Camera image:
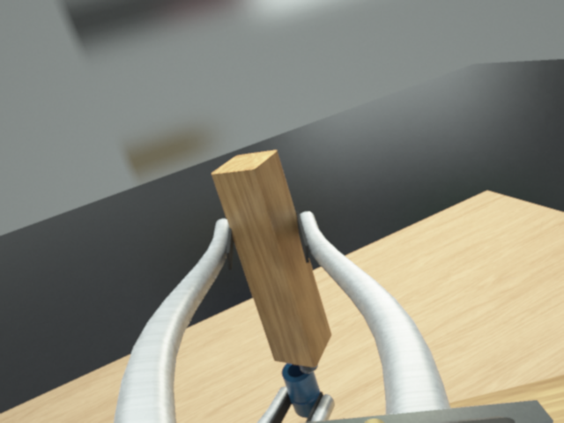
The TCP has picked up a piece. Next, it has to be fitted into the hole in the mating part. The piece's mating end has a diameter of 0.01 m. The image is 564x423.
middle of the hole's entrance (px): [296, 369]
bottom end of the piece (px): [309, 366]
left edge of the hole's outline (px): [287, 372]
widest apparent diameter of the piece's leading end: 18 px
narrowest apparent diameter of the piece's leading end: 13 px
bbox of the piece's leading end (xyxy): [300, 359, 318, 373]
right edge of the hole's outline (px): [306, 366]
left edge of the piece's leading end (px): [300, 369]
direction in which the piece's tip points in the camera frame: [0.27, 0.89, 0.37]
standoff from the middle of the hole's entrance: 1.9 mm
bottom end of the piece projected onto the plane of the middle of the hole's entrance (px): [310, 369]
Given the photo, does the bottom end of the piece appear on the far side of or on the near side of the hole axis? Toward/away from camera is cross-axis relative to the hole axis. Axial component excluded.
near side
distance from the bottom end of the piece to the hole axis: 7.3 mm
